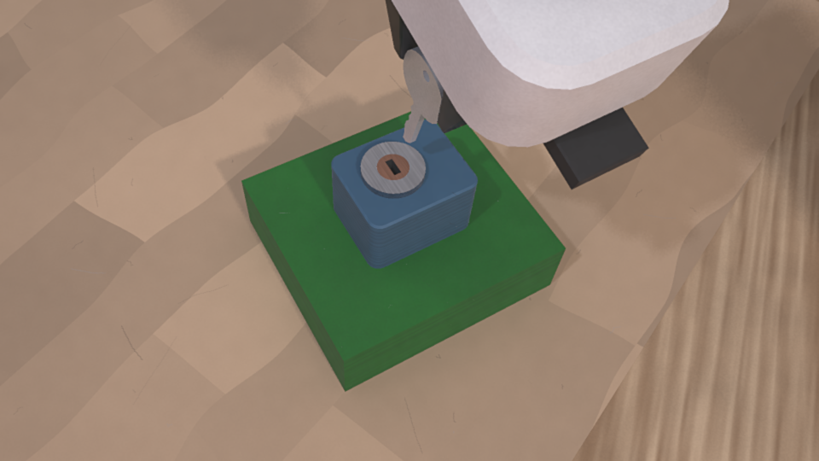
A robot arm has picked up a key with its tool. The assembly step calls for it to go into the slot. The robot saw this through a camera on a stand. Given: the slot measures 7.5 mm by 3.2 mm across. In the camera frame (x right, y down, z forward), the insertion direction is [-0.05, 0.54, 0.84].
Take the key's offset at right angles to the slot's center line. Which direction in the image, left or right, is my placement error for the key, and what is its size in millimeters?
Right, 5 mm
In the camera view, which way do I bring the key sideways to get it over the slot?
To the left
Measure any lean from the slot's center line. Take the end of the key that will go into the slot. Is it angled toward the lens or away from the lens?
Away from the lens
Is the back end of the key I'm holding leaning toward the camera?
Yes.
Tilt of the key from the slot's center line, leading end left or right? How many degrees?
left, 7.1°
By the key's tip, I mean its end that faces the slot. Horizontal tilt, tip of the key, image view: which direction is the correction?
Right
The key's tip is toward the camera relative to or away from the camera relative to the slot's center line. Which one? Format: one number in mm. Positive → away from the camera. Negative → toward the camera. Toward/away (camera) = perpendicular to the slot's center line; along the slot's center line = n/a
4
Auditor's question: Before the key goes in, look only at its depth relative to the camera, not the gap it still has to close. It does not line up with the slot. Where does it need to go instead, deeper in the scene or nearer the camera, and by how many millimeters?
Nearer the camera, 4 mm
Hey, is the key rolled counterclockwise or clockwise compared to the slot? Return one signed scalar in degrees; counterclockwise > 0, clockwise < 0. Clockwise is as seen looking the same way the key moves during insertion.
-0.1
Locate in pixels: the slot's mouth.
(393, 167)
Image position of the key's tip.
(407, 137)
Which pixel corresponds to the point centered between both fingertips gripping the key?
(428, 86)
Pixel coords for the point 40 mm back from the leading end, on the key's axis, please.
(426, 86)
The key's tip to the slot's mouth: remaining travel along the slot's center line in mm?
14 mm
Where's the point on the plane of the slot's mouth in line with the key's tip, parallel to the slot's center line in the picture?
(405, 159)
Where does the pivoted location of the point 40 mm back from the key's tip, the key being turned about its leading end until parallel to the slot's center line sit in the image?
(413, 61)
